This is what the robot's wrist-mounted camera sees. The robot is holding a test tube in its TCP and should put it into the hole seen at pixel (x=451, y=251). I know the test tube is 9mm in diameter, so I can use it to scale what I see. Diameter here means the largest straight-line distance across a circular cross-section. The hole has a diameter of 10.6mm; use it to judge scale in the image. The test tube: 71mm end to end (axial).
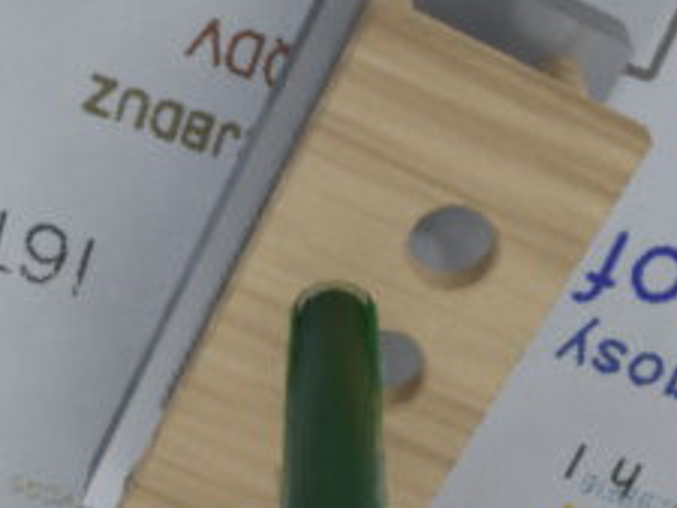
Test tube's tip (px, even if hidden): [334, 317]
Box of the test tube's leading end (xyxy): [294, 279, 374, 354]
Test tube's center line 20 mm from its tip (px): [333, 409]
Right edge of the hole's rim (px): [496, 247]
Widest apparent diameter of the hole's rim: 91 px
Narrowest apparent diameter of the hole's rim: 83 px
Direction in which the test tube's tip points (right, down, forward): [0.04, -0.58, 0.81]
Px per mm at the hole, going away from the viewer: 8.0
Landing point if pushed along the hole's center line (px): [335, 185]
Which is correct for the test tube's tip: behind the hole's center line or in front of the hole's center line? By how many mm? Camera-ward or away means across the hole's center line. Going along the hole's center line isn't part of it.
9 mm in front
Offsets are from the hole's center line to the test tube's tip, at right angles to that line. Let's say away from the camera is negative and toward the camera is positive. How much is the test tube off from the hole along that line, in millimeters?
+9 mm
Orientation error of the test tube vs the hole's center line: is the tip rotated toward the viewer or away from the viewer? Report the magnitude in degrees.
0°
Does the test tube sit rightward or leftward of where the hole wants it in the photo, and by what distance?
Leftward, 13 mm
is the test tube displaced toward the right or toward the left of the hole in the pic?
toward the left
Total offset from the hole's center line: 16 mm
